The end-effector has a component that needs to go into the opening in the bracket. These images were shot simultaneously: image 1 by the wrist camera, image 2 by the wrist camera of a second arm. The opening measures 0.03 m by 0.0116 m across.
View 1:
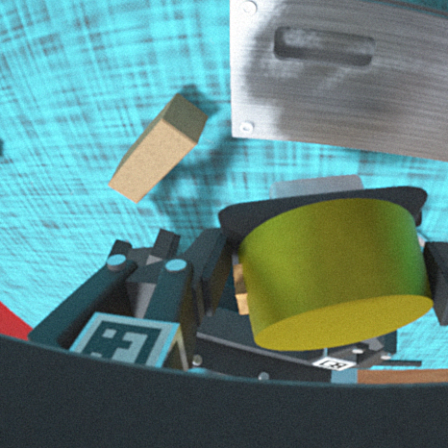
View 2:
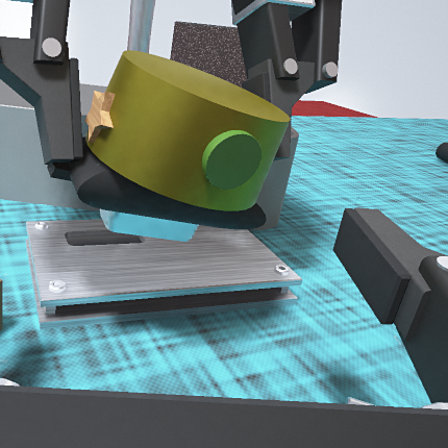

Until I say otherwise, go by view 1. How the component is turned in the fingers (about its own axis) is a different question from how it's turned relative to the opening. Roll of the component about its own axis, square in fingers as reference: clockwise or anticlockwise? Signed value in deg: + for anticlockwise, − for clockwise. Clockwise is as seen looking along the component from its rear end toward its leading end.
-1
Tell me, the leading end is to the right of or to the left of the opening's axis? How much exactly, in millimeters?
left, 2.1 mm
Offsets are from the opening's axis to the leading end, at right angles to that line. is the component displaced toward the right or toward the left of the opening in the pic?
toward the left
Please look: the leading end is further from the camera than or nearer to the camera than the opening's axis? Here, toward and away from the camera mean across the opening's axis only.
further
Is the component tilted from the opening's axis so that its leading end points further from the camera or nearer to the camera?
nearer
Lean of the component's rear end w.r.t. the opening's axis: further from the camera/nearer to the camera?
further
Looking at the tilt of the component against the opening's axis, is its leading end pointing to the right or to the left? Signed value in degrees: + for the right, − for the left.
-12
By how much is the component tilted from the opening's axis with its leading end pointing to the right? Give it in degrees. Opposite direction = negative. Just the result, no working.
-12
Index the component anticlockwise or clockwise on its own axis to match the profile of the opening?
clockwise
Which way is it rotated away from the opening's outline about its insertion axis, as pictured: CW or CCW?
CCW
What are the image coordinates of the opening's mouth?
(324, 47)
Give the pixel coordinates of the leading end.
(314, 187)
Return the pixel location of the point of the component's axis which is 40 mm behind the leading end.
(342, 309)
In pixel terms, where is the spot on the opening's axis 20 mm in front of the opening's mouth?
(324, 78)
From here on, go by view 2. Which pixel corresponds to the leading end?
(145, 227)
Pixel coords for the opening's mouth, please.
(105, 237)
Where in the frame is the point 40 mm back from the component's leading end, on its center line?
(199, 102)
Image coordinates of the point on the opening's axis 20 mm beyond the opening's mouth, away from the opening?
(109, 188)
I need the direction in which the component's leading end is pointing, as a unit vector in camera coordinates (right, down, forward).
[-0.35, 0.85, 0.40]
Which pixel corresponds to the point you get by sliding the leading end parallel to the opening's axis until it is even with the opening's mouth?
(137, 290)
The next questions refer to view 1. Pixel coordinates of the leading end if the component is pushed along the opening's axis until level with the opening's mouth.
(316, 143)
